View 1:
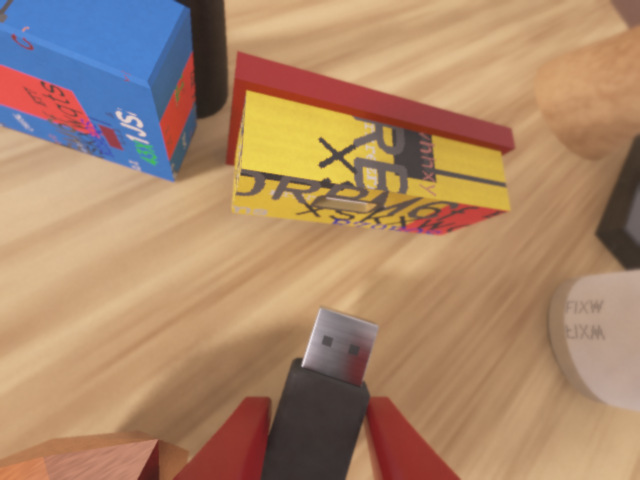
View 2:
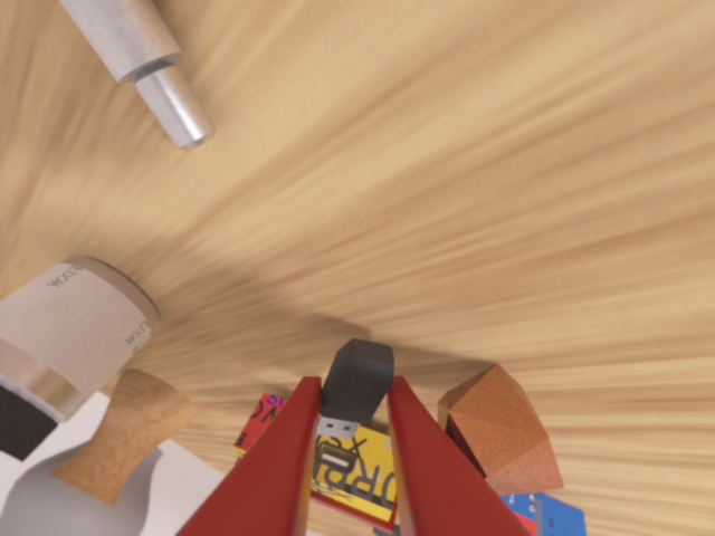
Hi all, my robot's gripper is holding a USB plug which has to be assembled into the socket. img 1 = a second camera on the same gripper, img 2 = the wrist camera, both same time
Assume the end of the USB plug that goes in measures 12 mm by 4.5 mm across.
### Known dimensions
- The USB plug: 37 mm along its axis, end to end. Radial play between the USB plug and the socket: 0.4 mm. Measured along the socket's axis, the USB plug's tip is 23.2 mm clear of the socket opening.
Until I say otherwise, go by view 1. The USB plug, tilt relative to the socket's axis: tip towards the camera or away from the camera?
Towards
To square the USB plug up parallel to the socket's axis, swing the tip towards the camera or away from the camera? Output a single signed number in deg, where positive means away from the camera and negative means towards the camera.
8
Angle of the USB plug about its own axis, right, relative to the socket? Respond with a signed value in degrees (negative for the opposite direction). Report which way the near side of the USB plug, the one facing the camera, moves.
-19
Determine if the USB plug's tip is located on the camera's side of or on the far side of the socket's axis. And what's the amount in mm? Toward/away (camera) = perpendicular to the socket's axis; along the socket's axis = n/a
0.0 mm
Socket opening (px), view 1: (346, 205)
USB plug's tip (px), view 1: (348, 314)
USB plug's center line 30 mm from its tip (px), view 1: (302, 465)
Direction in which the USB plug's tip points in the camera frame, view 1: [0.30, -0.95, 0.07]
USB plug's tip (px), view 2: (333, 430)
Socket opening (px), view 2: (335, 456)
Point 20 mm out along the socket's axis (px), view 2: (333, 434)
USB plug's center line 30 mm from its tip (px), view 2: (363, 368)
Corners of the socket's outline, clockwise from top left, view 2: (322, 443), (354, 455), (349, 470), (316, 457)
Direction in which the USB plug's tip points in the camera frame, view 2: [-0.30, 0.80, 0.51]
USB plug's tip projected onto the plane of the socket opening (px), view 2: (336, 456)
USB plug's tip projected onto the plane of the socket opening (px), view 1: (345, 205)
